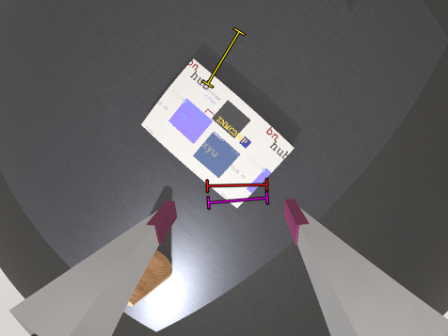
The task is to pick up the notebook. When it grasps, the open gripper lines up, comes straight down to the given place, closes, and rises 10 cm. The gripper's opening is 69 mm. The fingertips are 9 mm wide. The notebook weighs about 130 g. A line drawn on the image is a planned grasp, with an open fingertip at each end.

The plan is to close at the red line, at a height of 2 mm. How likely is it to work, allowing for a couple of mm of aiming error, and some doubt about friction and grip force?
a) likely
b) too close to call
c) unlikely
c
